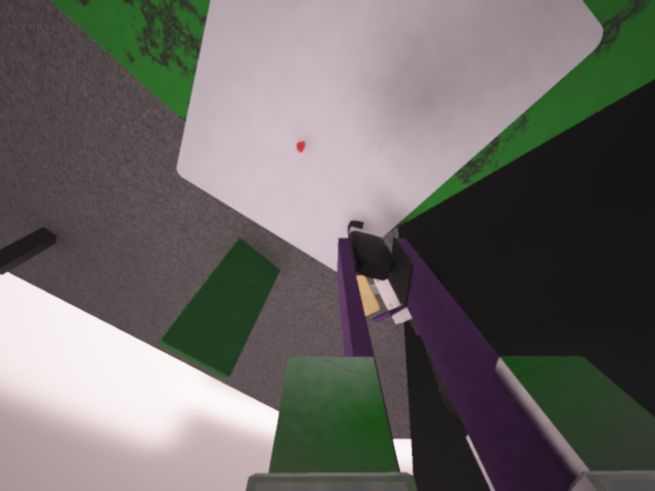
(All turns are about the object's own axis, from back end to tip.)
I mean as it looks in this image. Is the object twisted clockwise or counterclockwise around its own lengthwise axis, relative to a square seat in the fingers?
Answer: clockwise
